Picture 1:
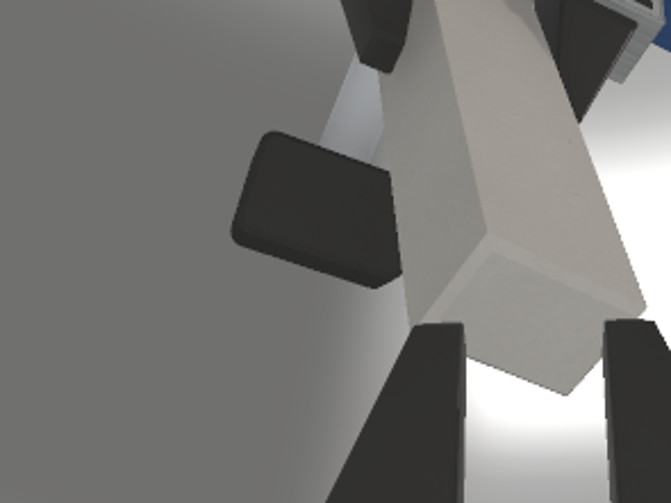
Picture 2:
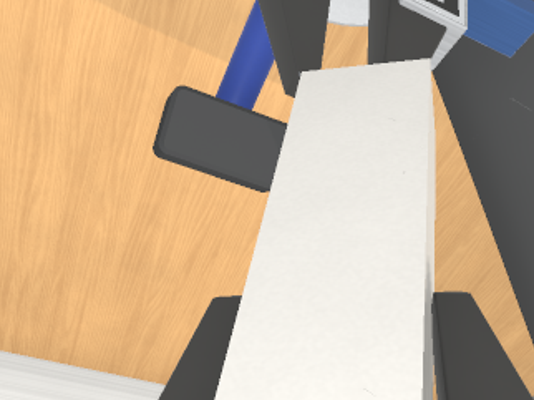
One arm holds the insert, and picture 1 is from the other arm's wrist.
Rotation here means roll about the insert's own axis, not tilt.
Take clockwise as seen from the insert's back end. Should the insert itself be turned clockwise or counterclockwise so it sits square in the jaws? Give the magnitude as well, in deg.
Clockwise, 8 deg

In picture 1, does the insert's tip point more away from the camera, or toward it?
Toward

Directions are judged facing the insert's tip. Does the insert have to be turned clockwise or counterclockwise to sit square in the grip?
Counterclockwise

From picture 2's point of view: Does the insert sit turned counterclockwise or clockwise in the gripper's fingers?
Counterclockwise
